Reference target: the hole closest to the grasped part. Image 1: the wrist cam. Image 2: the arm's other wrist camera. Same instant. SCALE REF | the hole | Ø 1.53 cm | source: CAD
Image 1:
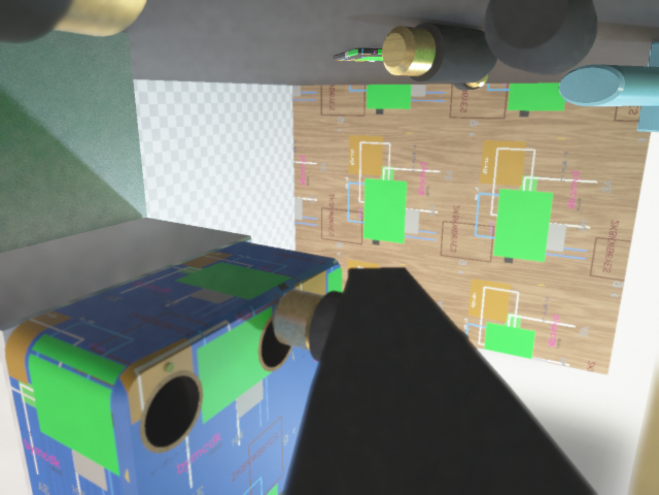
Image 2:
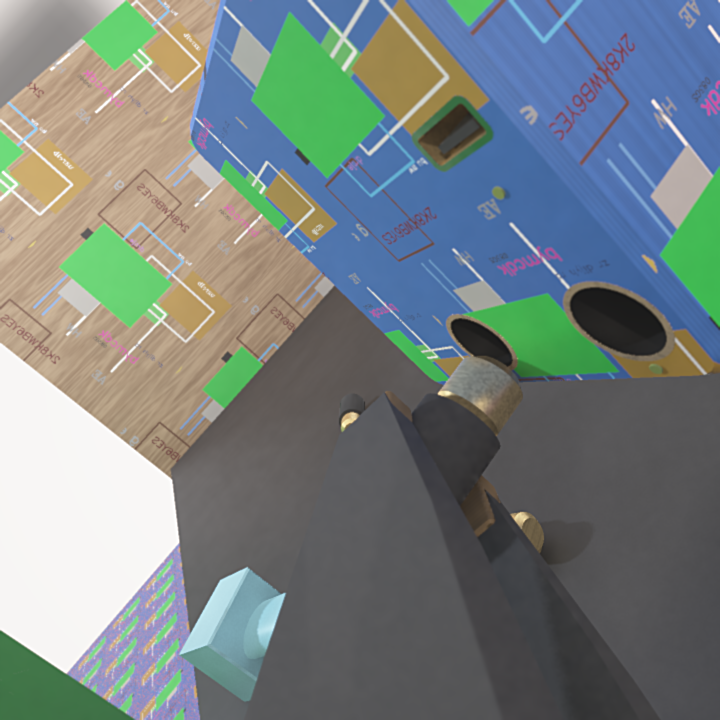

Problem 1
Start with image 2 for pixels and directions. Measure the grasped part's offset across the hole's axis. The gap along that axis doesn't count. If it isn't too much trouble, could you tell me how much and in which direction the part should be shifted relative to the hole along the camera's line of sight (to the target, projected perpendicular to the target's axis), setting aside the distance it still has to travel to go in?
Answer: 4.2 mm toward the camera
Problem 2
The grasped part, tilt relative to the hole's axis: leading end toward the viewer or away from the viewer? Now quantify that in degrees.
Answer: 0°
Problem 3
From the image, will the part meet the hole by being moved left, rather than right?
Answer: Yes
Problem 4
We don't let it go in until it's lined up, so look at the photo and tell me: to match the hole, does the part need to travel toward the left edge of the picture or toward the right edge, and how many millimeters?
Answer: Toward the left edge, 6.5 mm
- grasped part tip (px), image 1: (283, 314)
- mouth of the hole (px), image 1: (277, 340)
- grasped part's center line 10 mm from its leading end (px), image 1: (314, 322)
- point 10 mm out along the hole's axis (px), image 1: (308, 349)
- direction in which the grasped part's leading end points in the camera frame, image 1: [-0.86, -0.14, 0.49]
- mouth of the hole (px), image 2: (480, 343)
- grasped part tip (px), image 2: (497, 372)
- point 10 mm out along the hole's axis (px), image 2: (454, 378)
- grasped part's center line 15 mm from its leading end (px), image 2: (458, 426)
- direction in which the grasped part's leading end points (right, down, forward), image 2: [0.61, -0.74, 0.28]
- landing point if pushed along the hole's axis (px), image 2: (501, 367)
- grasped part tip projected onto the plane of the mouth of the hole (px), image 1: (279, 313)
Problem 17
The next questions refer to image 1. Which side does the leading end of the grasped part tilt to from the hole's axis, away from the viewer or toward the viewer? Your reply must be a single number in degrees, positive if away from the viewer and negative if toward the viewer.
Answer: 0
